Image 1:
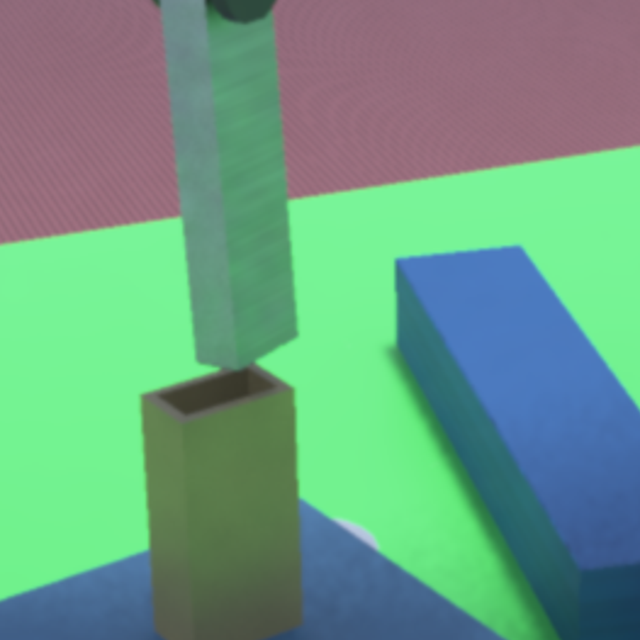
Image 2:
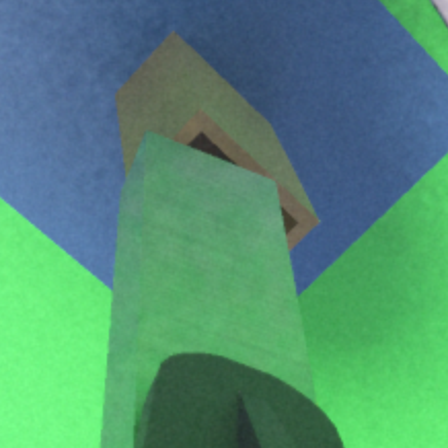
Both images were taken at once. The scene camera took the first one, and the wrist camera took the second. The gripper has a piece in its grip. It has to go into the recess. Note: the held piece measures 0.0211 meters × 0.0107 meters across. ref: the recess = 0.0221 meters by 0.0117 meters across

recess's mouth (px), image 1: [217, 390]
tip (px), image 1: [247, 351]
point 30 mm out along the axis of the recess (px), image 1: [210, 254]
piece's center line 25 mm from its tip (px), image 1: [237, 234]
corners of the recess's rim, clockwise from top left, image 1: [155, 395], [247, 366], [278, 386], [185, 416]
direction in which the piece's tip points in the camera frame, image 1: [0.09, 0.93, 0.36]
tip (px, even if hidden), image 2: [197, 185]
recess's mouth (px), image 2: [224, 204]
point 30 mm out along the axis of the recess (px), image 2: [248, 276]
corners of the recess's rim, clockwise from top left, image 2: [201, 131], [298, 222], [247, 273], [149, 185]
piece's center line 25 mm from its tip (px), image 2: [201, 256]
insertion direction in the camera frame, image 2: [-0.09, -0.49, 0.87]
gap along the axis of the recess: 6.9 mm
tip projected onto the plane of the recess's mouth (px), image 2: [193, 171]
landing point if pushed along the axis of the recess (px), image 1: [249, 382]
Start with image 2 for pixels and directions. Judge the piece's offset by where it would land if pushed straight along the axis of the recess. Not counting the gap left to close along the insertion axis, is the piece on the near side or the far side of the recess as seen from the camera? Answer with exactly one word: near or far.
near
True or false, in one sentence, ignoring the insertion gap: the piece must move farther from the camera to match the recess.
True, it must move farther from the camera.
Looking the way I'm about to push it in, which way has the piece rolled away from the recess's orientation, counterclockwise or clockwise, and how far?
Counterclockwise, 22°.
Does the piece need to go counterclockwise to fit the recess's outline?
No
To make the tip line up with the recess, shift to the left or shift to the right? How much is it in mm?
3.2 mm right
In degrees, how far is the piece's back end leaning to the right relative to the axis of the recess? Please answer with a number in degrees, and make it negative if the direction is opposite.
-5
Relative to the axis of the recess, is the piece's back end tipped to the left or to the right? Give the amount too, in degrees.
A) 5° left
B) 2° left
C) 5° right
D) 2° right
A
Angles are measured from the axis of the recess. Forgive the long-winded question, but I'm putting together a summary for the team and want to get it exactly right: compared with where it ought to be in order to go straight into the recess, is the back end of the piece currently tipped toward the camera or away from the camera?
Away
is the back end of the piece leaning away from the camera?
yes
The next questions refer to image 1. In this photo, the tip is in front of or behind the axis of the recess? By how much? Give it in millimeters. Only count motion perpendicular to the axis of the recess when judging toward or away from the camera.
3.4 mm behind
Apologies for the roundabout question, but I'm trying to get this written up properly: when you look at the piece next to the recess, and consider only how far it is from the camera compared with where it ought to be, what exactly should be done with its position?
Move it closer to the camera
